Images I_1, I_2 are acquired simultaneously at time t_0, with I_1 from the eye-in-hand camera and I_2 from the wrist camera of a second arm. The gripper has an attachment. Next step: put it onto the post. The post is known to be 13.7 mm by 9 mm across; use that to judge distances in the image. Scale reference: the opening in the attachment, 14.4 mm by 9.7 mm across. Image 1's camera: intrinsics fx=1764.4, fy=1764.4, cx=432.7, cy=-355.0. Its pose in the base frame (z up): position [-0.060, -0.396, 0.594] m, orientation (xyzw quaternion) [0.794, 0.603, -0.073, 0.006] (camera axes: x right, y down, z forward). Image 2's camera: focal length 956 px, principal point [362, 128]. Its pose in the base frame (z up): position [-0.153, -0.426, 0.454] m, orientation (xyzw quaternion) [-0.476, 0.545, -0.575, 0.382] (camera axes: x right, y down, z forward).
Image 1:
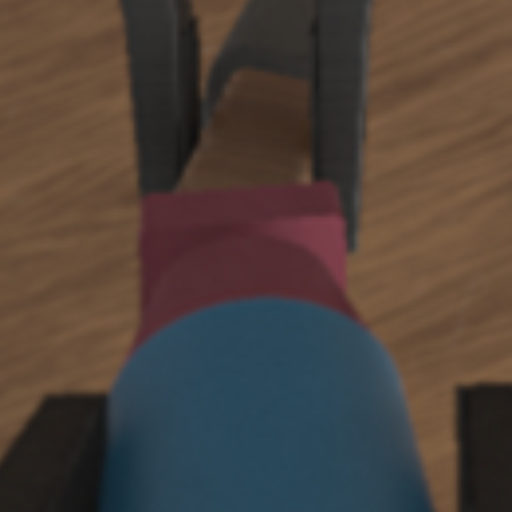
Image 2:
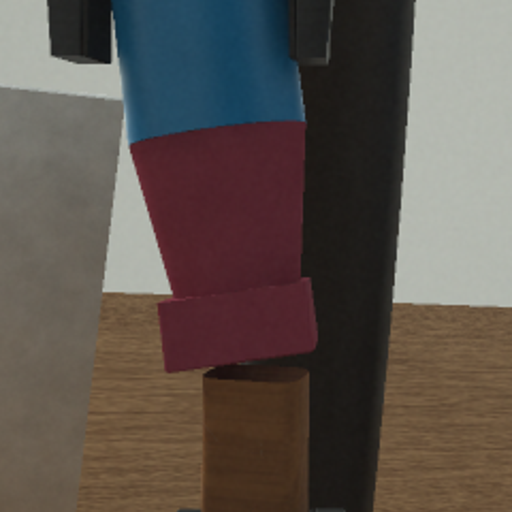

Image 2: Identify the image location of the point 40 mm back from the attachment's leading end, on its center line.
[210, 71]
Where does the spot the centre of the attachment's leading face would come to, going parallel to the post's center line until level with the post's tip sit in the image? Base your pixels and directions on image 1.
[242, 251]
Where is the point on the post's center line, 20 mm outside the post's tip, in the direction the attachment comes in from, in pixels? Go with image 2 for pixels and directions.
[257, 226]
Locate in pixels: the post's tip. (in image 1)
[227, 243]
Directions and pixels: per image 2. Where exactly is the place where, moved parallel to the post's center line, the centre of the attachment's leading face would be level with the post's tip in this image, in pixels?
[245, 371]
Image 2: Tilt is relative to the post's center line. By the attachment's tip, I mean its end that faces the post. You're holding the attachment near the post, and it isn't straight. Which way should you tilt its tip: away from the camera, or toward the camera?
away
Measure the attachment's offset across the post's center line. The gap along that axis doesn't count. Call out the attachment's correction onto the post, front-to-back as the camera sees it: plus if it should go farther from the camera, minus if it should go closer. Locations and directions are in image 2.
-1 mm
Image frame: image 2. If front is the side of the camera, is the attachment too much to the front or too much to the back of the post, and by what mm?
Too much to the back, 1 mm.
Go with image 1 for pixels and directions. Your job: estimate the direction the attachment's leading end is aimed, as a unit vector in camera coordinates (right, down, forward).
[-0.15, -0.07, 0.99]
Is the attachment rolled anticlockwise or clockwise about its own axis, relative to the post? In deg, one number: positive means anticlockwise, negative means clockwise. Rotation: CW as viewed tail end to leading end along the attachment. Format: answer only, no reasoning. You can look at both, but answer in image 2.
14
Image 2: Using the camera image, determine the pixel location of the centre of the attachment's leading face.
[245, 355]
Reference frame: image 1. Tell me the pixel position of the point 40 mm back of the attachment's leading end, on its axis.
[260, 468]
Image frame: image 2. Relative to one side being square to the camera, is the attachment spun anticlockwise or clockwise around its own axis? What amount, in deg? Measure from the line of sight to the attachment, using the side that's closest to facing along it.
clockwise, 7°
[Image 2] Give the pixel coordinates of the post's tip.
[256, 373]
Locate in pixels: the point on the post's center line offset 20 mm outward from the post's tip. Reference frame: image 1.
[202, 313]
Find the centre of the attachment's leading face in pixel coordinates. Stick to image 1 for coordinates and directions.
[240, 258]
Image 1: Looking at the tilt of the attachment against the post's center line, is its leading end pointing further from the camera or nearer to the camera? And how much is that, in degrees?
nearer, 2°
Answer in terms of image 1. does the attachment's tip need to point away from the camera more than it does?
yes
